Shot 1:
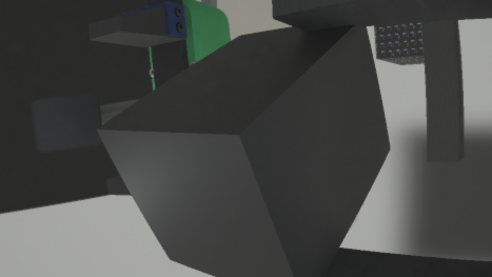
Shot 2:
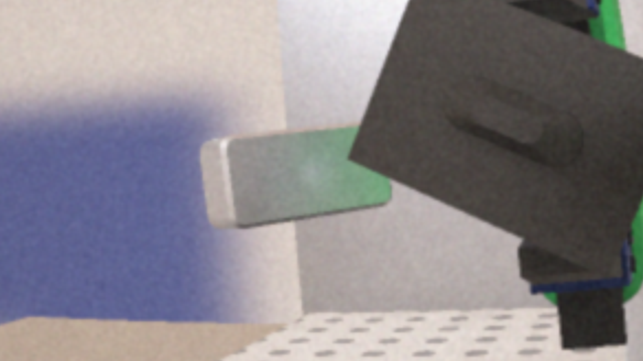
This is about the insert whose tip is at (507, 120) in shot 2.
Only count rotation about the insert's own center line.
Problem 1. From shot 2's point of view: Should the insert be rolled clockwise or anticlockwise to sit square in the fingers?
anticlockwise
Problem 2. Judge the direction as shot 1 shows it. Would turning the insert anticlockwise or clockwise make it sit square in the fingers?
clockwise
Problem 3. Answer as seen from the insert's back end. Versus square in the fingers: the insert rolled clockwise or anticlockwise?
anticlockwise
